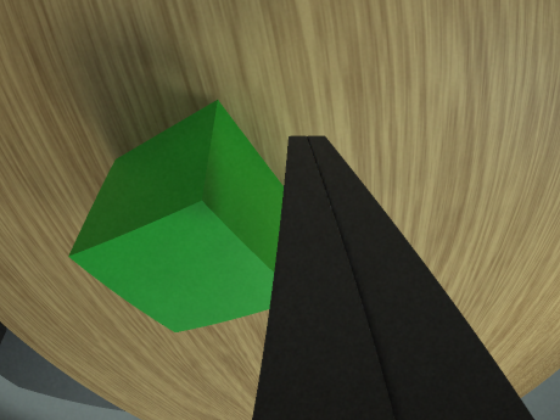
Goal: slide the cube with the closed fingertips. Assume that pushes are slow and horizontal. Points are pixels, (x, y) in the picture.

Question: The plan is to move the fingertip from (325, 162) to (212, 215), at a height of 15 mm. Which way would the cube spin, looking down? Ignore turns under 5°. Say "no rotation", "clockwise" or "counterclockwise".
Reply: clockwise
